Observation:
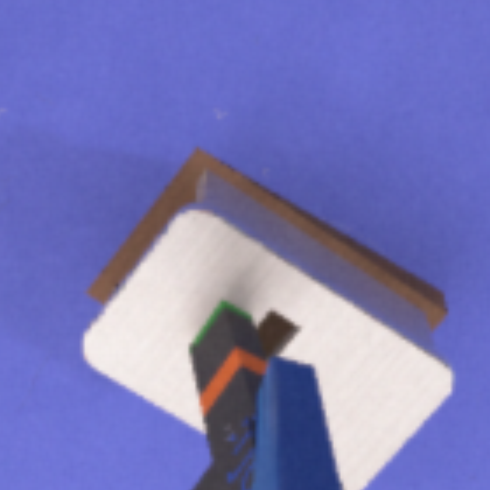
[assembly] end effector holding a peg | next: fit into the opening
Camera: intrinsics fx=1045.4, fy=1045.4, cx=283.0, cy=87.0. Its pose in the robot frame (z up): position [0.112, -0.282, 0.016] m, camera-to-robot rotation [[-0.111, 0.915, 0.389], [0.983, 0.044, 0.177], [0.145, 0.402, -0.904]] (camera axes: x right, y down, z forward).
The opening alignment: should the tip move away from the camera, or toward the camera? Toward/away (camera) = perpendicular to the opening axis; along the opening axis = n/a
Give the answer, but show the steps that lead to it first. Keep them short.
Tip at (220, 331), opening at (267, 341)
Gap along the axis ≈ 1.3 mm
Pushed straight in, it lands at (220, 327)
Its miss has a component of 13.7 px toward the camera
Scale that way ≈ 5.12 px/mm
Offset = 13.7 / 5.12 = 2.7 mm
Answer: away
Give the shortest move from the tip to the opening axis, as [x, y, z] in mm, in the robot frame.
[2.0, 8.2, 1.2]
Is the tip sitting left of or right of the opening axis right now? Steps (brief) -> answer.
Tip at (220, 331), opening at (267, 341)
Gap along the axis ≈ 1.3 mm
Pushed straight in, it lands at (220, 327)
Its miss has a component of 47.8 px left
Scale that way ≈ 5.89 px/mm
Offset = 47.8 / 5.89 = 8.1 mm
Answer: left
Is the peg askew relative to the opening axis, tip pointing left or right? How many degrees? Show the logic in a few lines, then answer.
Tip at (220, 331)
30 mm back along its center line: (249, 442)
If it were straight, that would be at (213, 446)
The difference has a component of 35.7 px right
At about 7.08 px/mm, that's 35.7 / 7.08 = 5.0 mm
Its back end leans asin(5.0 / 30) = 10° that way, so its tip points left
Answer: left, 10°
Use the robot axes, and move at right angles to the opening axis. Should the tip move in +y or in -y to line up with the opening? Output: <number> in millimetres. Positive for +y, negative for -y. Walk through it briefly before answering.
Move right ≈ 8.1 mm, along [-0.08, 0.99, 0.12]
Move away from the camera ≈ 2.7 mm, along [0.99, 0.08, 0.08]
y: 8.1 × 0.99 + 2.7 × 0.08 = 8.2 mm
Answer: +8.2
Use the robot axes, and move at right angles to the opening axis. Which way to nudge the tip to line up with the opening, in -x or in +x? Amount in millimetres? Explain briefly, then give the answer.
Move right ≈ 8.1 mm, along [-0.08, 0.99, 0.12]
Move away from the camera ≈ 2.7 mm, along [0.99, 0.08, 0.08]
x: 8.1 × -0.08 + 2.7 × 0.99 = 2.0 mm
Answer: +x, 2.0 mm
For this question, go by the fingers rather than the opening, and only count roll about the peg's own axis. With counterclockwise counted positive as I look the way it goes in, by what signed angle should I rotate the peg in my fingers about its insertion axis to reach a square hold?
18°
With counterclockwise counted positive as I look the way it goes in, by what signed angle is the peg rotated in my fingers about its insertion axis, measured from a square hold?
-18°
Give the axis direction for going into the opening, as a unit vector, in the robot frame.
[0.07, 0.13, -0.99]
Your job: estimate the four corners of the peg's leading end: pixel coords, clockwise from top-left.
(222, 299), (251, 314), (217, 362), (188, 347)
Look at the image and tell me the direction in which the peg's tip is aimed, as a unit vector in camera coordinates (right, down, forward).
[-0.20, -0.31, 0.93]
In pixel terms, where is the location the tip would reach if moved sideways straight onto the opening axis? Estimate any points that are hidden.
(267, 345)
